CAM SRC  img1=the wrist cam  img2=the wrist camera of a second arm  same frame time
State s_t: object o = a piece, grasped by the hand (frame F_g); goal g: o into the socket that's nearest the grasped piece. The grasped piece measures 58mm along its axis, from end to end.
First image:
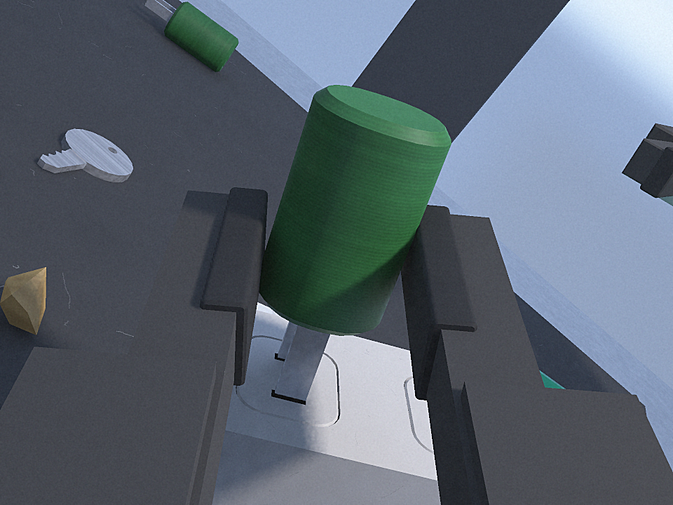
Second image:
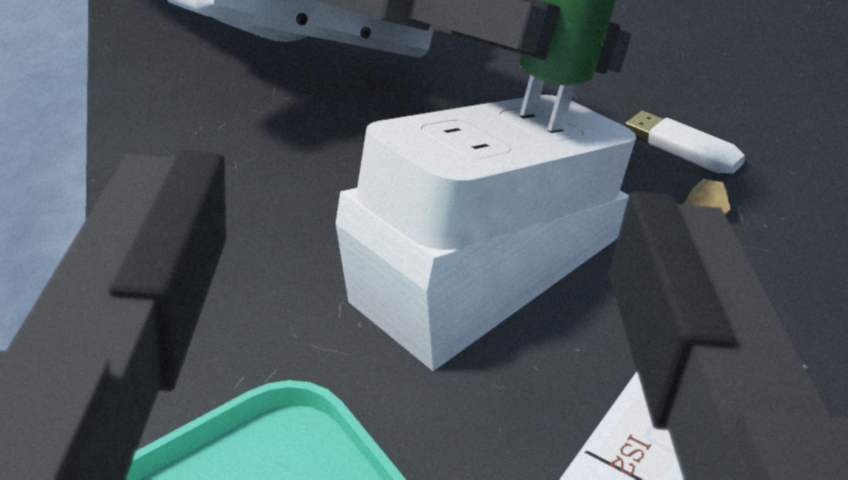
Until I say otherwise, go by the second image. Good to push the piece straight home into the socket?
Yes. It's lined up and straight, so push it straight in.
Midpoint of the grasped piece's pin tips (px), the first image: (290, 377)
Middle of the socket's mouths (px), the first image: (289, 377)
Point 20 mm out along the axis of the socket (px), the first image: (319, 296)
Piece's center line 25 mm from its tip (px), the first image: (328, 272)
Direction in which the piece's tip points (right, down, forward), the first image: [-0.31, 0.87, 0.39]
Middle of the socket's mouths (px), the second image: (541, 123)
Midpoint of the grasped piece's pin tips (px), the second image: (541, 122)
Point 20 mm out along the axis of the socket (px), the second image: (556, 67)
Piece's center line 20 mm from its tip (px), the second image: (556, 66)
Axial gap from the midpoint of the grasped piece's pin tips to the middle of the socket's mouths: 0 mm
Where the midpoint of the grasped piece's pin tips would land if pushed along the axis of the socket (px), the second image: (540, 123)
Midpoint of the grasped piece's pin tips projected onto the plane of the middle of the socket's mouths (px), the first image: (290, 378)

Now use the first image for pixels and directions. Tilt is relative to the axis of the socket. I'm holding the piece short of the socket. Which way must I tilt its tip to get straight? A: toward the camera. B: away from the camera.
B

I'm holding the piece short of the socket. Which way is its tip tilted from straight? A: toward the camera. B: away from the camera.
A

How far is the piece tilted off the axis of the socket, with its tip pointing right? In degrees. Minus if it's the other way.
0

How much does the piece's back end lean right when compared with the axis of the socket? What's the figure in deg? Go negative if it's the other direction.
0
